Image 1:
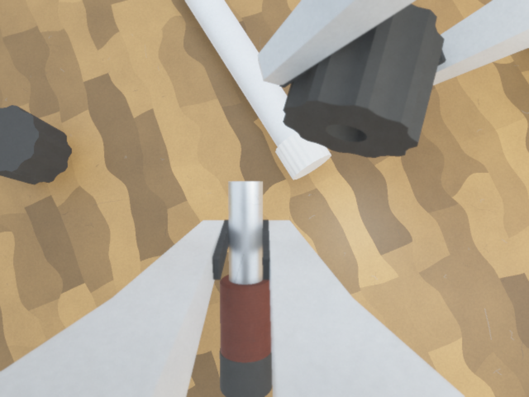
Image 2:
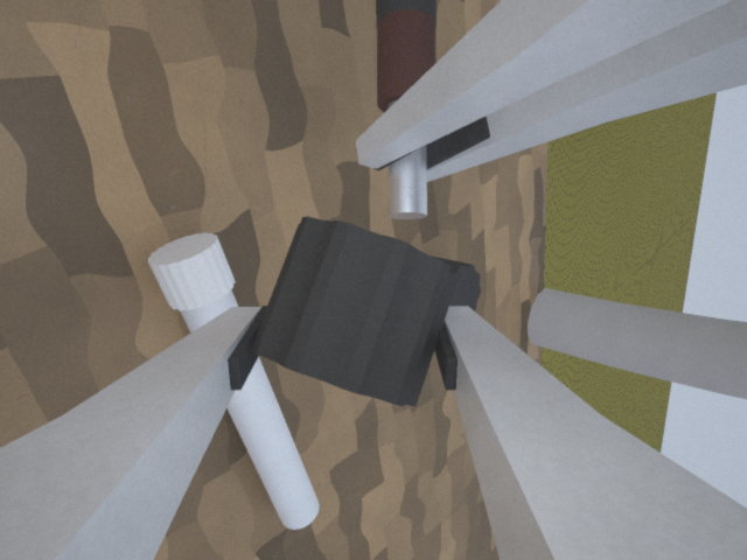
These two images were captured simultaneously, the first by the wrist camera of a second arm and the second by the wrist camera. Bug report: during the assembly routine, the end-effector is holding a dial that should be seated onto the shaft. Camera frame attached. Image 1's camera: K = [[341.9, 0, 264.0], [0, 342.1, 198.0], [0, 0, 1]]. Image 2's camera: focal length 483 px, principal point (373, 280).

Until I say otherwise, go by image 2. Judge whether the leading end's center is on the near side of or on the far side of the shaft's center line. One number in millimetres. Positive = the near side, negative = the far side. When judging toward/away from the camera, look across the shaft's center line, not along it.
24.5
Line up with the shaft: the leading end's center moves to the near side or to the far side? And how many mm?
far side, 24.5 mm
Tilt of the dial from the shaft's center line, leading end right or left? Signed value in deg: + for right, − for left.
19
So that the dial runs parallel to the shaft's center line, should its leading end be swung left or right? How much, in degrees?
left, 19°
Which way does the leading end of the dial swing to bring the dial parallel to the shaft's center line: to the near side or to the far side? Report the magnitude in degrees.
near side, 6°
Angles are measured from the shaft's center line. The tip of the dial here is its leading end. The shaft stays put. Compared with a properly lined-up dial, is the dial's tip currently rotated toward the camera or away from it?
The tip is rotated 6° away from the camera.
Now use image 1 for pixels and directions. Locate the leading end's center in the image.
(345, 133)
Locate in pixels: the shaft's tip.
(245, 181)
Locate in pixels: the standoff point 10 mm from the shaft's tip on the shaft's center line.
(245, 141)
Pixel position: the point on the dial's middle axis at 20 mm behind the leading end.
(369, 48)
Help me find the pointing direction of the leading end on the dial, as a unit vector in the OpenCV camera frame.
[-0.29, 0.95, -0.11]
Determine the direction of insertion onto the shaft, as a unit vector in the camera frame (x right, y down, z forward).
[0.00, 1.00, 0.08]
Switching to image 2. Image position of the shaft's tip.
(407, 216)
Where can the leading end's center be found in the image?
(377, 251)
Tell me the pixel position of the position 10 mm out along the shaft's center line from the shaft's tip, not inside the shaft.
(407, 260)
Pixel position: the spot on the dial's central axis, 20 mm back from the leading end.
(337, 362)
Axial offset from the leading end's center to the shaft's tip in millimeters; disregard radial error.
10.6 mm
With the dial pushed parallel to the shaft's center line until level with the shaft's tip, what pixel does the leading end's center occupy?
(377, 190)
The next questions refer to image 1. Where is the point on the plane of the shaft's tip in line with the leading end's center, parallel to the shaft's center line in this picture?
(344, 183)
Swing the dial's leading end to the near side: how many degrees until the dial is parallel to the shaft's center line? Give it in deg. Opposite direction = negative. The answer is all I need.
-12
